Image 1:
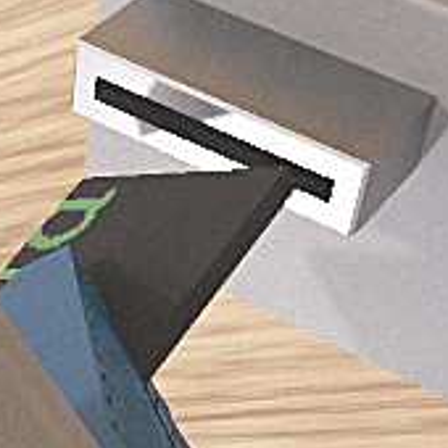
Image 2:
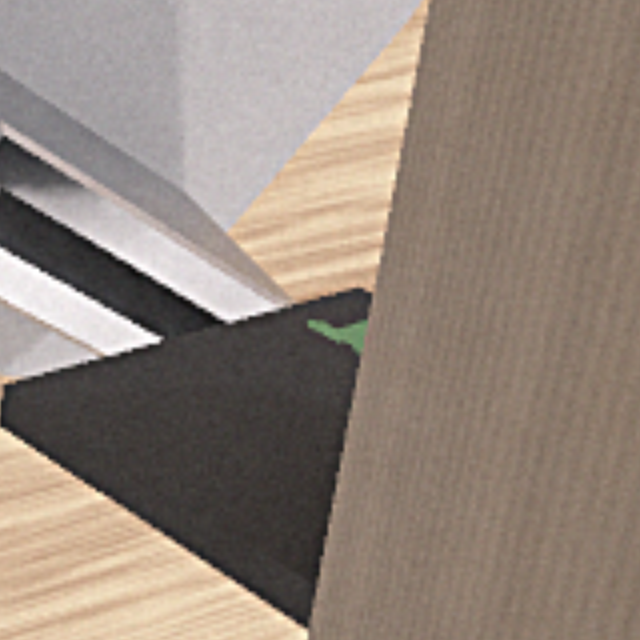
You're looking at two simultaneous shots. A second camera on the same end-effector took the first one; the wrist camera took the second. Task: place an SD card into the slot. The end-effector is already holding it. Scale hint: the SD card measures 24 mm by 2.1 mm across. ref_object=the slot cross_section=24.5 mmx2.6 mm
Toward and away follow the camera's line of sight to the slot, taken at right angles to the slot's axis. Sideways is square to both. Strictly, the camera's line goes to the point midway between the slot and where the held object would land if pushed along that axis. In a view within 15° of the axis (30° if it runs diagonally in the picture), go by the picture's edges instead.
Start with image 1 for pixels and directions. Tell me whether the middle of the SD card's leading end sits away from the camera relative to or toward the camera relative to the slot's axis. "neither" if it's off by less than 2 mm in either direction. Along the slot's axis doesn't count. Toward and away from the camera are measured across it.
neither
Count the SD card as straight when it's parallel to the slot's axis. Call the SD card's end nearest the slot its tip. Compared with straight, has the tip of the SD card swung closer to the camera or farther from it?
closer
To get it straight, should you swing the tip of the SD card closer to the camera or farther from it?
farther
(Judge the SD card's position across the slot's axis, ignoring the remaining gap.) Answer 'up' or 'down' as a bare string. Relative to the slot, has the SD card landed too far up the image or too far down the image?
down
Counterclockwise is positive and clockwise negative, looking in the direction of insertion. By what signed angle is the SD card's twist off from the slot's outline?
+32°
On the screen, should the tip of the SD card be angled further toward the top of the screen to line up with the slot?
No
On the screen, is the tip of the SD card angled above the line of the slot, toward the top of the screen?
Yes
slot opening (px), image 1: (209, 138)
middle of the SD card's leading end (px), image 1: (184, 180)
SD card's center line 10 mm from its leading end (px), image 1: (120, 258)
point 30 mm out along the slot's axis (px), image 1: (7, 314)
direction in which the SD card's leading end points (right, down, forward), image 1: [0.56, -0.68, 0.47]
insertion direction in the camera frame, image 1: [0.56, -0.52, 0.64]
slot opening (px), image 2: (127, 291)
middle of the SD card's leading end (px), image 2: (186, 349)
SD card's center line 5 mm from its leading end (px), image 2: (258, 391)
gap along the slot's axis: 6 mm
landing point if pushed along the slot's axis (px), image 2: (118, 277)
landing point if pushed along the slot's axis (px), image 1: (221, 147)
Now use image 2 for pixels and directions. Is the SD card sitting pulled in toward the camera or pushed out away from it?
Pulled in toward the camera, 1 mm.
